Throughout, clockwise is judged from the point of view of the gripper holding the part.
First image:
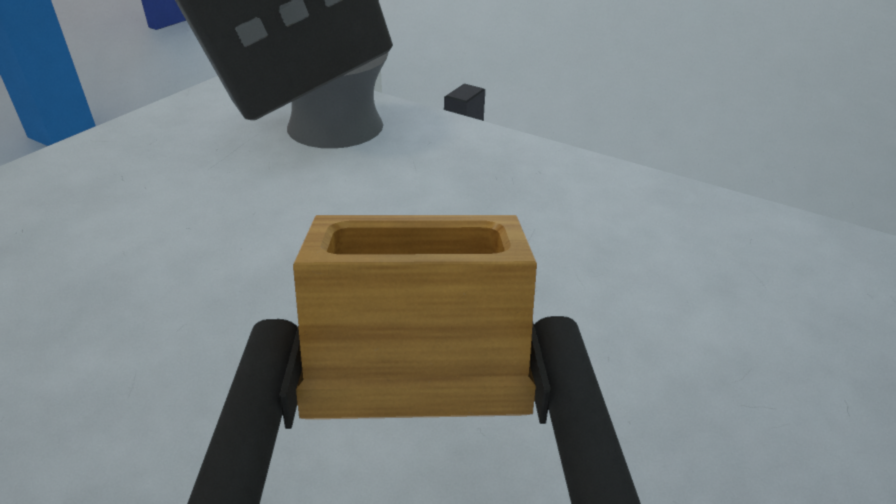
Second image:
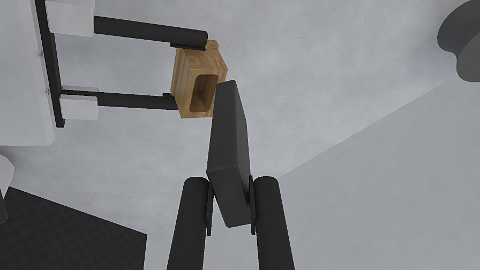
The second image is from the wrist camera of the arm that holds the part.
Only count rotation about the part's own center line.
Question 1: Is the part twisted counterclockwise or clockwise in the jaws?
counterclockwise
